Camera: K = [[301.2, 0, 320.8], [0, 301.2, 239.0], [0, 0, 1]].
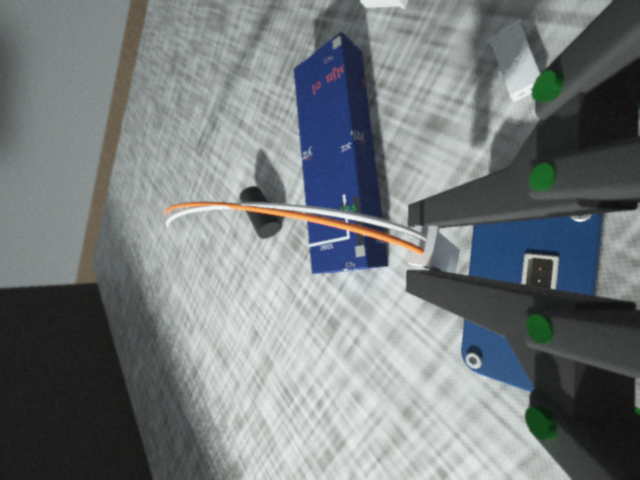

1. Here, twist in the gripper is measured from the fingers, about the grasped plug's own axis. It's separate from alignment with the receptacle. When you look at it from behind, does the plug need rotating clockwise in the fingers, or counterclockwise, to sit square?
counterclockwise
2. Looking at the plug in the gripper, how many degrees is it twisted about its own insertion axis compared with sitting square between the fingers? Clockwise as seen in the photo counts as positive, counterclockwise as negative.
6°
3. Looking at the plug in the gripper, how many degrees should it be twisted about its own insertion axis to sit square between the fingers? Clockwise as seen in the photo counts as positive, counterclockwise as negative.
-6°
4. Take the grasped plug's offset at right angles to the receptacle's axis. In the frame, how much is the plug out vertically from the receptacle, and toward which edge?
4 mm, toward the top edge
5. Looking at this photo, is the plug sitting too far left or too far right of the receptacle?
It's sitting too far left.
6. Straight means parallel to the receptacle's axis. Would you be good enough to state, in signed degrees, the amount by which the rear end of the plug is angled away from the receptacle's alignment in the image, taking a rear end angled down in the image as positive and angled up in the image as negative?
-12°
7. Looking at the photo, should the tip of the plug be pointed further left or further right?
It should be pointed further right.
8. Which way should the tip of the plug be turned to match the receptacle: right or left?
Right
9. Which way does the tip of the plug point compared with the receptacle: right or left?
Left
